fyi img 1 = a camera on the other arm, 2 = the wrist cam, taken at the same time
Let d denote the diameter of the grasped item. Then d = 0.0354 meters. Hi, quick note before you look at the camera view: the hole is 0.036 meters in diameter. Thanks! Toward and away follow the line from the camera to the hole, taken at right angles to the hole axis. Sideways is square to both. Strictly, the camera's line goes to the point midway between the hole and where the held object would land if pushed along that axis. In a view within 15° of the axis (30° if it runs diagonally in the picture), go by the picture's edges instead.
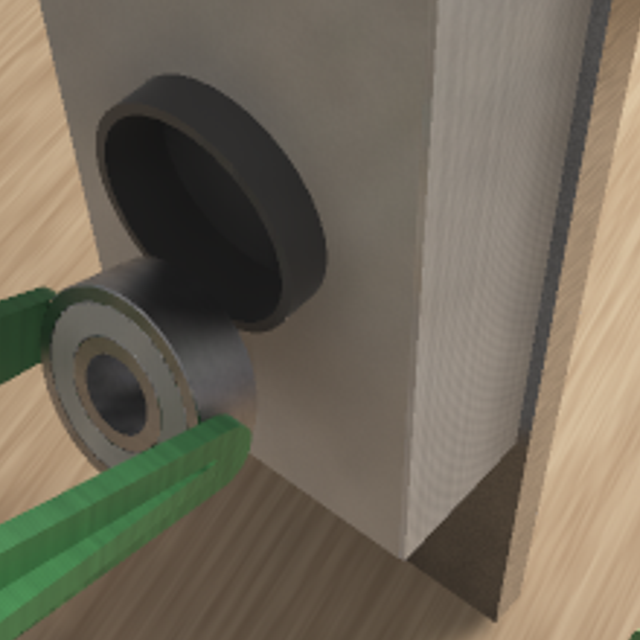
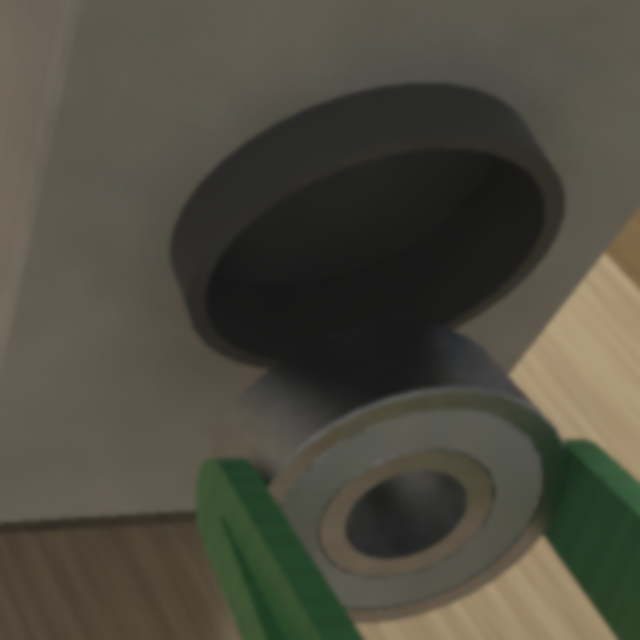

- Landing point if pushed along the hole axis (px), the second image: [328, 376]
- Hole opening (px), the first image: [190, 223]
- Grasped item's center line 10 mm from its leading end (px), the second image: [395, 501]
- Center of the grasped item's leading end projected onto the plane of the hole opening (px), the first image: [216, 327]
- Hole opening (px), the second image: [369, 266]
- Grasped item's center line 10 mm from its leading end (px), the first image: [127, 389]
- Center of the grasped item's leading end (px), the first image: [173, 364]
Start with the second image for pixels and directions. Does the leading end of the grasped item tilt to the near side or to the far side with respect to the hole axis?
Far side
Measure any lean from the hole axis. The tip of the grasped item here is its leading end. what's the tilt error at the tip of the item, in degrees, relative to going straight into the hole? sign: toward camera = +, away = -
-16°
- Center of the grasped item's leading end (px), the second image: [357, 444]
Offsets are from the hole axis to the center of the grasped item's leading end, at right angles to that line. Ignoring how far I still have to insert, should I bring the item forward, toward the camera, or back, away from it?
I should bring it forward.
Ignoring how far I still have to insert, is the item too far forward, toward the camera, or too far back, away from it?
It's too far back.
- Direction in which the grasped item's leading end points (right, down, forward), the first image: [0.66, -0.42, 0.62]
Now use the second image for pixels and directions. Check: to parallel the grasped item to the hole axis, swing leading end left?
No
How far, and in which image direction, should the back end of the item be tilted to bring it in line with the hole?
9° to the left
